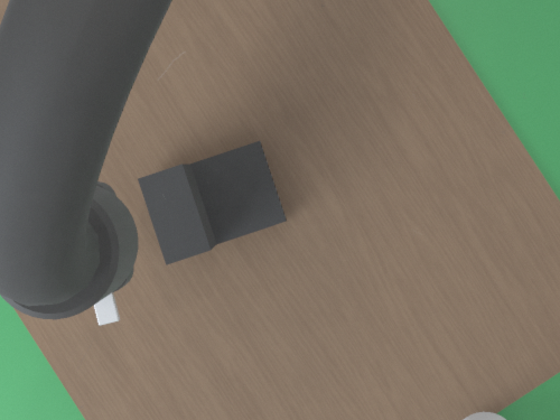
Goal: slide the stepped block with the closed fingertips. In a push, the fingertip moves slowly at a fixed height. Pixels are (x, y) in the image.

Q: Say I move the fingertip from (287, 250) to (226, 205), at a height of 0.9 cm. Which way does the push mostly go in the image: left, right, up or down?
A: left

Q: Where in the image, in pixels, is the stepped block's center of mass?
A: (194, 207)

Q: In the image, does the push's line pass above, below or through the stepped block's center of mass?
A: Above it

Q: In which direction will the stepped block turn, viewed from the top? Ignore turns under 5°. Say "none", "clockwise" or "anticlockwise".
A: anticlockwise
